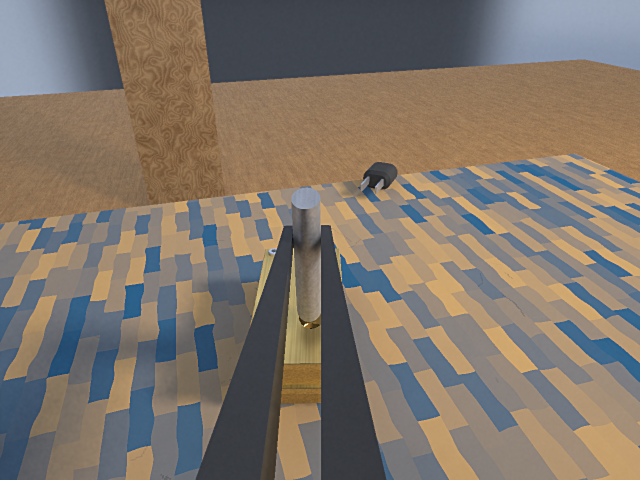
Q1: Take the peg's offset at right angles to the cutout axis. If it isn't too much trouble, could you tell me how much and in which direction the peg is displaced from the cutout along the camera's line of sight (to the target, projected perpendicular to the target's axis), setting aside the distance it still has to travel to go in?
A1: 4.6 mm toward the camera
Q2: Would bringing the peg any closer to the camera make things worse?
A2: Yes
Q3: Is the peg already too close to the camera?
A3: Yes
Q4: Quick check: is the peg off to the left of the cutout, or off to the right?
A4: It's off to the left.
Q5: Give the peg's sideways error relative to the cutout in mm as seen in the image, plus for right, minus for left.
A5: -0.8 mm
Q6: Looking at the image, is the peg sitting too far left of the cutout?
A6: Yes
